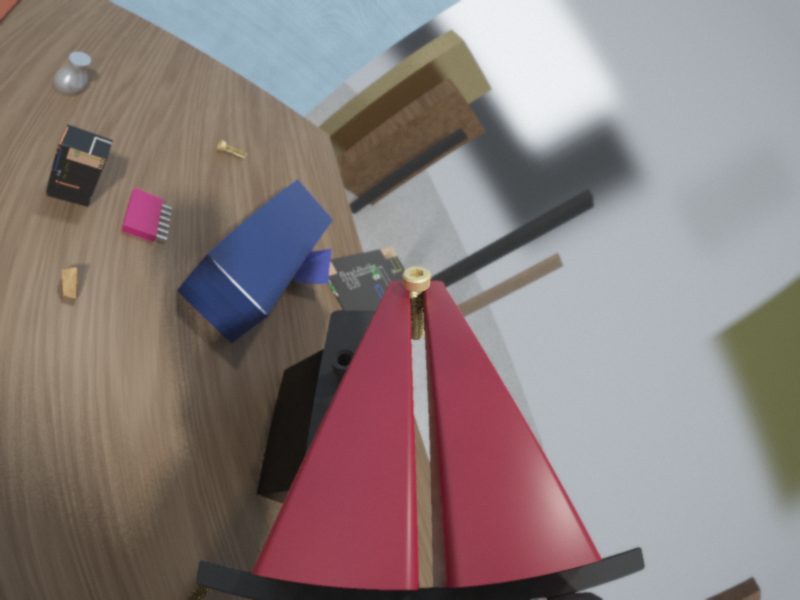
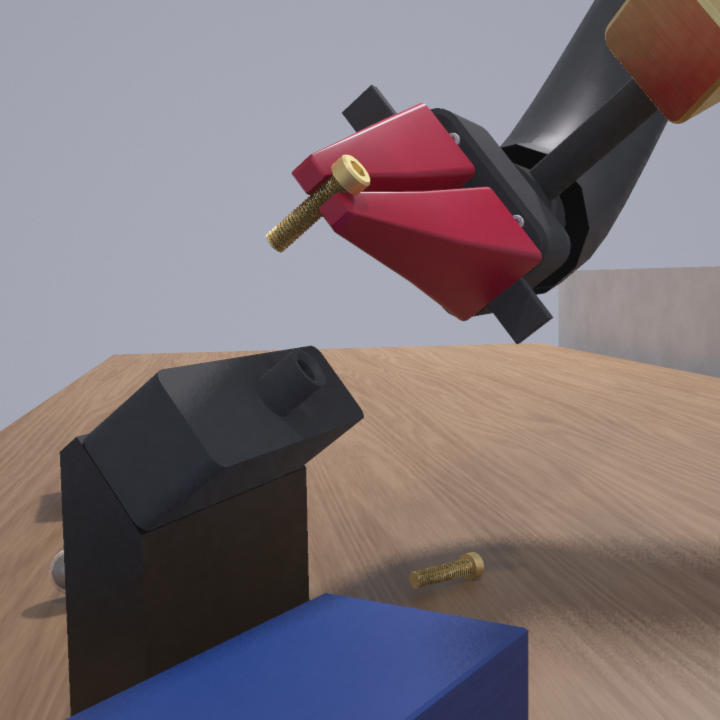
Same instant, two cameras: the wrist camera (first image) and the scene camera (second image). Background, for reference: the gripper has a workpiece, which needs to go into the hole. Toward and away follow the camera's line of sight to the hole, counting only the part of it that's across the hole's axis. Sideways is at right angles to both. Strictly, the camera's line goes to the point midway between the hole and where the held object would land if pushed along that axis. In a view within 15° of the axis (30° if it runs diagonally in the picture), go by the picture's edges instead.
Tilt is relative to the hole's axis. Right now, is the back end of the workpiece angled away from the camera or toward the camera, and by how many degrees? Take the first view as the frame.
Away from the camera, 4 degrees
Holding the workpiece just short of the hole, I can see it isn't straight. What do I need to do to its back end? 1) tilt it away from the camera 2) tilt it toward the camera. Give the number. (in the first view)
2
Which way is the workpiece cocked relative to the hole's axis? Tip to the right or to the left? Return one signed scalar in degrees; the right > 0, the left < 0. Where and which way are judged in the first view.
+1
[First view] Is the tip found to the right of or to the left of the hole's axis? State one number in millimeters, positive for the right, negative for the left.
+29
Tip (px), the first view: [416, 335]
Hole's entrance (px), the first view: [344, 358]
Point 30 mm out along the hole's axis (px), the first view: [334, 305]
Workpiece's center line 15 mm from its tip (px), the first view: [416, 305]
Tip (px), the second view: [274, 243]
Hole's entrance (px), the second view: [309, 367]
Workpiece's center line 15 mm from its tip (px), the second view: [316, 205]
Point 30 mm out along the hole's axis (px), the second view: [398, 292]
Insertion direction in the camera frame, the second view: [-0.72, 0.59, 0.35]
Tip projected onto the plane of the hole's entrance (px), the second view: [240, 274]
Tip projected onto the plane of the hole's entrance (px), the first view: [415, 354]
